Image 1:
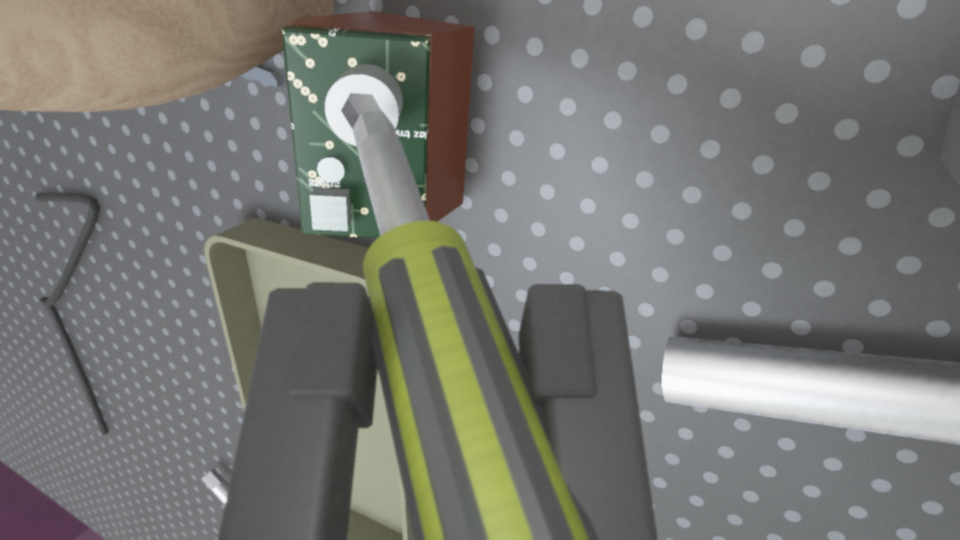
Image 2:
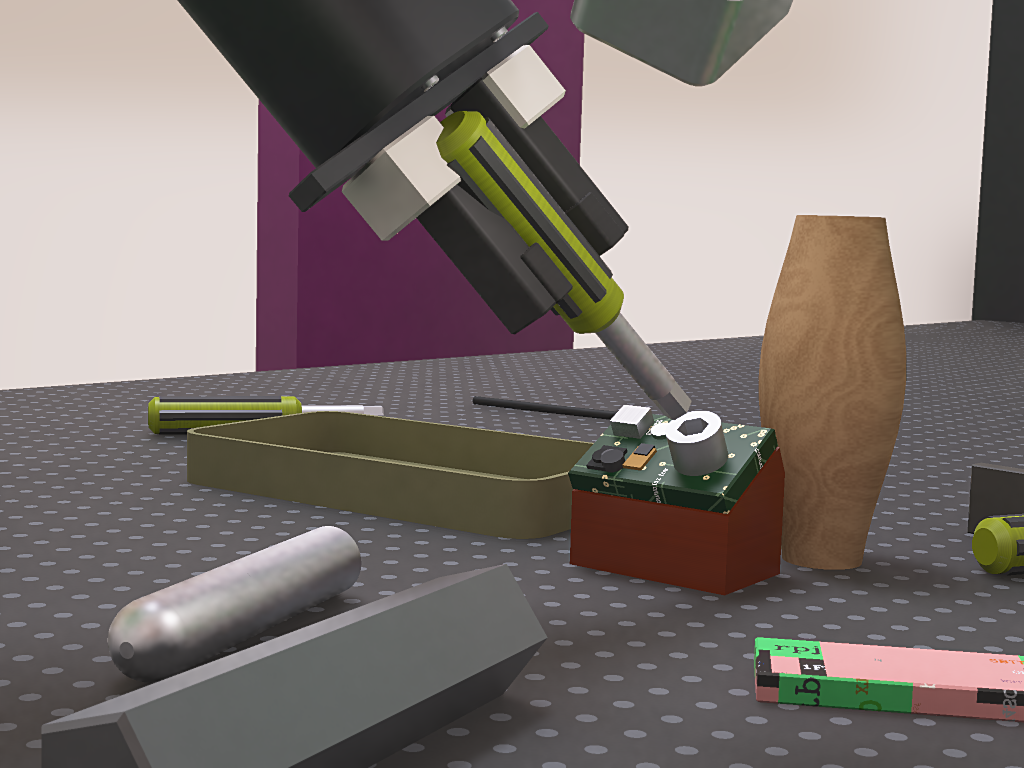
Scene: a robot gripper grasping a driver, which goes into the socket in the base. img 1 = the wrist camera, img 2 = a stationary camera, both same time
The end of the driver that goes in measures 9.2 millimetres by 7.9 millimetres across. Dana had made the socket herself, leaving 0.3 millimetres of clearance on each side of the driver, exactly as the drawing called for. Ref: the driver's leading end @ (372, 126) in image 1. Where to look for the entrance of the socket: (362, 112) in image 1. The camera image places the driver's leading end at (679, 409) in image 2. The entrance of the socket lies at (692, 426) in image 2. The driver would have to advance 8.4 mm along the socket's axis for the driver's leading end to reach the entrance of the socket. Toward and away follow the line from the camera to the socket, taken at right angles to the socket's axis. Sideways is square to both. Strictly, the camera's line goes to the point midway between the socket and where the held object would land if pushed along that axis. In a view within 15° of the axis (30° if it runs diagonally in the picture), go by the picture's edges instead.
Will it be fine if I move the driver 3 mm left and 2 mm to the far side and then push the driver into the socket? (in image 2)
Not yet. That move goes the wrong way. Tilt the driver's rear end 21 deg right and 5 deg to the far side, pivoting on its tip. Turn it 3 deg clockwise, as seen from its rear end. Move the driver 3 mm right and 2 mm to the far side. Then slide it straight in.
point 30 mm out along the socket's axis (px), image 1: (338, 155)
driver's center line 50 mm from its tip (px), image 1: (424, 288)
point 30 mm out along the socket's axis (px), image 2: (671, 341)
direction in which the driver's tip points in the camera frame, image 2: [0.58, 0.65, 0.49]
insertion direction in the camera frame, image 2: [0.26, 0.83, 0.48]
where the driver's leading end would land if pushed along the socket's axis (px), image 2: (685, 433)
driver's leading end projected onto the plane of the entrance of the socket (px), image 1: (377, 115)

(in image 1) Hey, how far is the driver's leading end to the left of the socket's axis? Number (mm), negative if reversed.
-3

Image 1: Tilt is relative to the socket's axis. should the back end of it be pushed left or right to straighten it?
left

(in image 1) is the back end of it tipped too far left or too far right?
right
